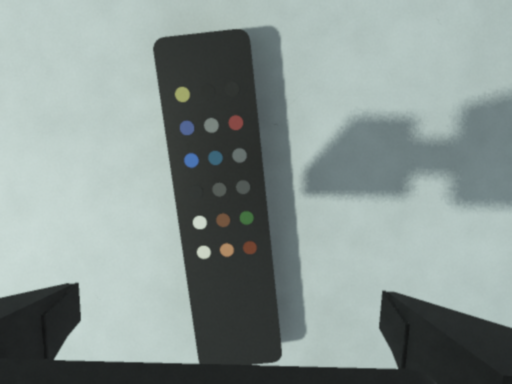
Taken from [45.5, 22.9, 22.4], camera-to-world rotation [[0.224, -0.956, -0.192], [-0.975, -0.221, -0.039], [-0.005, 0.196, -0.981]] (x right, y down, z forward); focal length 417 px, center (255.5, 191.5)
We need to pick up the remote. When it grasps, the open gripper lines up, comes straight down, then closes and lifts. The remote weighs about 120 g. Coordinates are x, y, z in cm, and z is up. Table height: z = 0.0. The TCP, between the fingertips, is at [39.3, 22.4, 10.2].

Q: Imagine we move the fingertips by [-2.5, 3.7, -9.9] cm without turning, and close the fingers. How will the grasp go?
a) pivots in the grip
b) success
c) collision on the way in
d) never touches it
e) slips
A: c
